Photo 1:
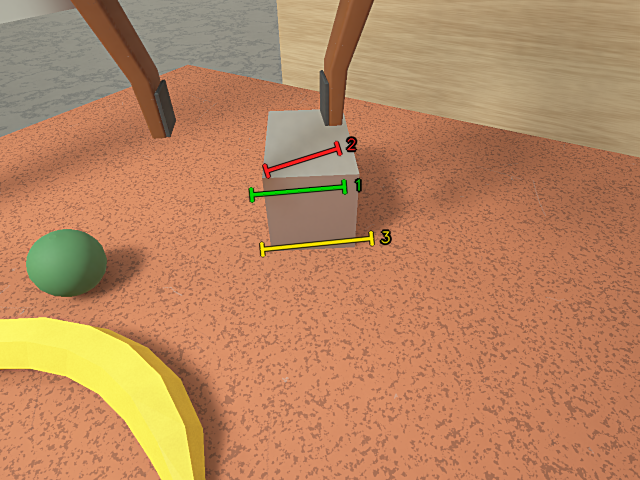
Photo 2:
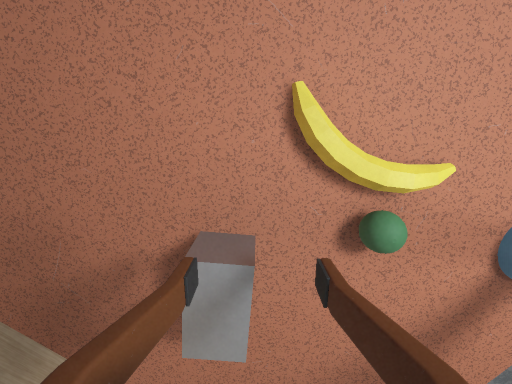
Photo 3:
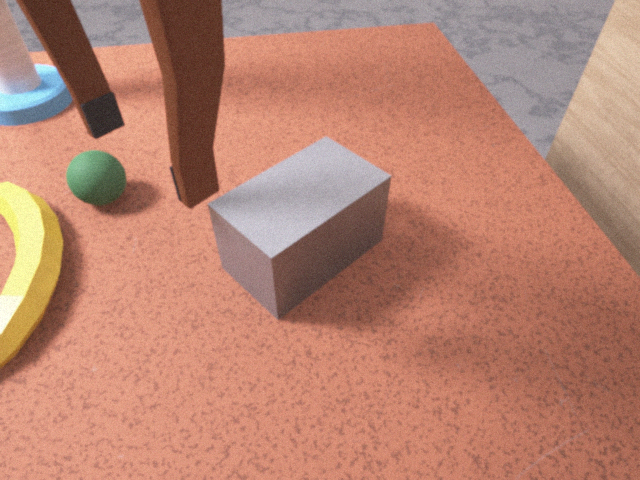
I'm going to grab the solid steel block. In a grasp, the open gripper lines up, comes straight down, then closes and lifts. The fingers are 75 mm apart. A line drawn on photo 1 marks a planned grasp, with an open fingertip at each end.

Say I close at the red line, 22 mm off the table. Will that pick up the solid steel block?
No
